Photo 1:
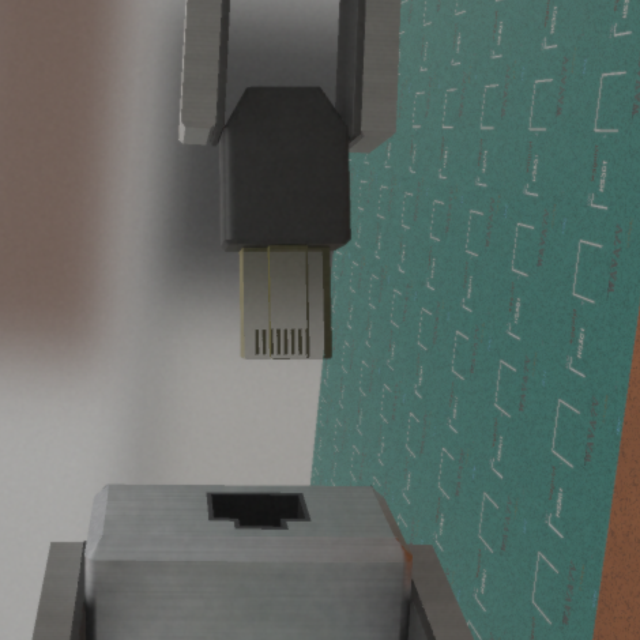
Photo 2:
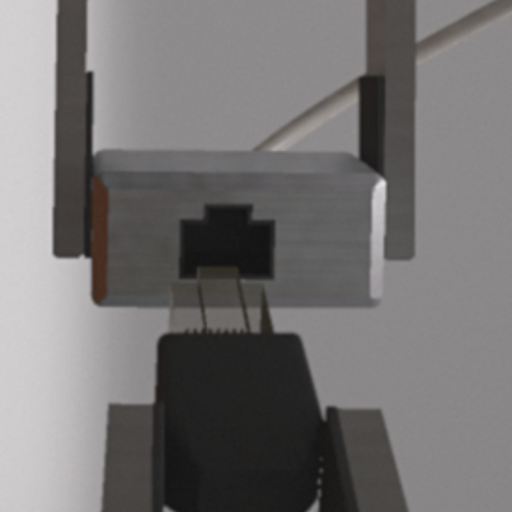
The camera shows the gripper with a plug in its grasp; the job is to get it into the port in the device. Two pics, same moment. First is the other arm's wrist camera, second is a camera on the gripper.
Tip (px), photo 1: [285, 358]
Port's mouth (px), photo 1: [257, 506]
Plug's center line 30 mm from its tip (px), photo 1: [281, 139]
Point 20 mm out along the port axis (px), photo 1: [260, 366]
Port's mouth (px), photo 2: [227, 249]
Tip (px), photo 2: [215, 304]
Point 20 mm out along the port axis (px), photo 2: [243, 284]
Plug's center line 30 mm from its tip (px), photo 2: [241, 458]
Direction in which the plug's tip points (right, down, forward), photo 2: [-0.06, -0.34, 0.94]
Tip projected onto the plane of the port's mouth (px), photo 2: [201, 266]
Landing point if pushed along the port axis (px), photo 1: [281, 498]
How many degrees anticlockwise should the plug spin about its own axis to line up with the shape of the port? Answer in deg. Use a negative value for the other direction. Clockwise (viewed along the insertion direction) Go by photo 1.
0.0
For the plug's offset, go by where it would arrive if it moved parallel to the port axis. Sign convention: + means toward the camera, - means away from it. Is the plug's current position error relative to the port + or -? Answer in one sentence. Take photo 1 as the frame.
The error is -.
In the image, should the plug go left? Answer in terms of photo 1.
Yes
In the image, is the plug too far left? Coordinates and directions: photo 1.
No
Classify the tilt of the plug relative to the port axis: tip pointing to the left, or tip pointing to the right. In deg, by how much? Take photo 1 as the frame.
Right, 2.5°
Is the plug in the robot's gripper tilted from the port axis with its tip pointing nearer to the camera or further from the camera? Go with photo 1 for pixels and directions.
Nearer
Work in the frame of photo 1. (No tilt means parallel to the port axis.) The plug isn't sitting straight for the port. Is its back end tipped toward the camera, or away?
Away
